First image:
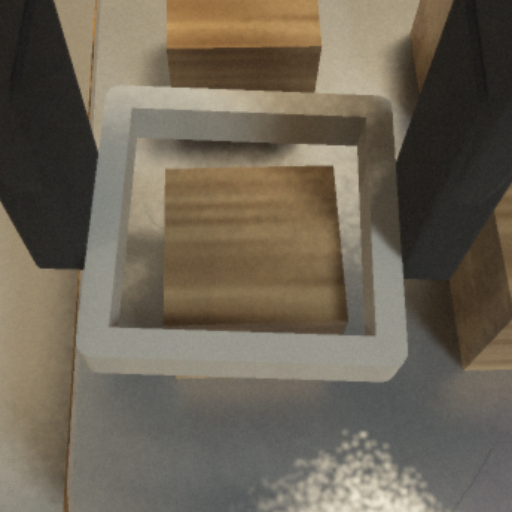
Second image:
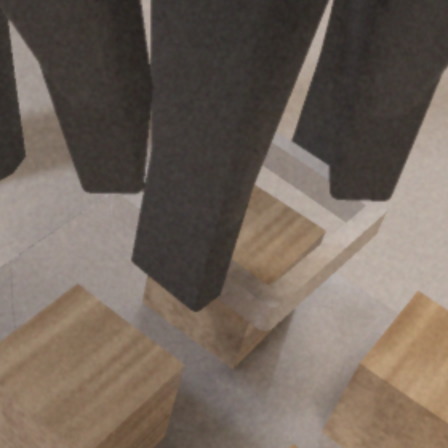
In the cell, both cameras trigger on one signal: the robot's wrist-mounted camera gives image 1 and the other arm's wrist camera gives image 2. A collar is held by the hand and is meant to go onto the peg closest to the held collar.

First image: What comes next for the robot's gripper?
Roll the collar 3° counterclockwise, as seen from its rear end. Then guide it straight on.
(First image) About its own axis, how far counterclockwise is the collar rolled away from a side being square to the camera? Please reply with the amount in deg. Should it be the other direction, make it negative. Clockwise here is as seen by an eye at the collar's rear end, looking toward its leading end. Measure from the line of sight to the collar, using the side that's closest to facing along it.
2
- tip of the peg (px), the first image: (252, 241)
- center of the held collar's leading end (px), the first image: (244, 239)
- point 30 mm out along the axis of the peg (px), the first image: (260, 87)
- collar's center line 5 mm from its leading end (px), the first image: (245, 220)
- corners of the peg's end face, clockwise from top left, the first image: (165, 168), (333, 165), (348, 321), (163, 326)
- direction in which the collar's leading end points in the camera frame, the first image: [-0.03, 0.39, 0.92]
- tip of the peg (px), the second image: (244, 227)
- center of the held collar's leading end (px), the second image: (248, 222)
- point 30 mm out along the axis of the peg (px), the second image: (284, 94)
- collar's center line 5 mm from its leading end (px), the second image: (253, 202)
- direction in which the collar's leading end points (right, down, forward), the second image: [-0.19, 0.70, 0.68]
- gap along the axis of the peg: 1 mm
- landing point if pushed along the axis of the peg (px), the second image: (247, 224)
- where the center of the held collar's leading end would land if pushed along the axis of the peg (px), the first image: (244, 241)
